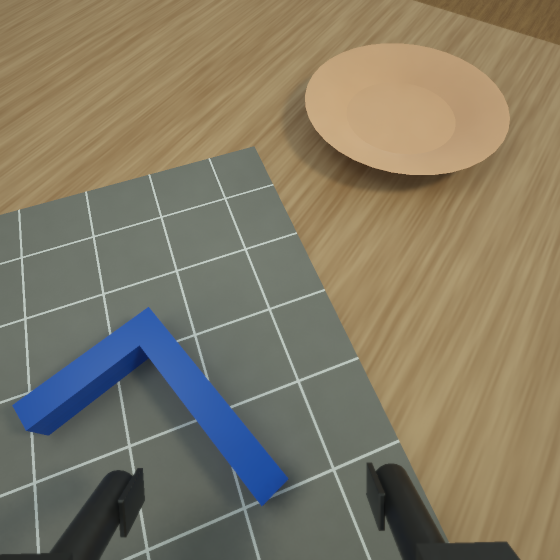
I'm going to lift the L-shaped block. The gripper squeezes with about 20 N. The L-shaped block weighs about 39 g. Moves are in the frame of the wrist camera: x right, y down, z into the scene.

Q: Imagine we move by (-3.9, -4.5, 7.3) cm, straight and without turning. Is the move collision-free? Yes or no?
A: No

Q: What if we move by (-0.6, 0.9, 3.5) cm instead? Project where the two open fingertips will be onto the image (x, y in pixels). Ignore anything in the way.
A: (158, 462) and (334, 457)
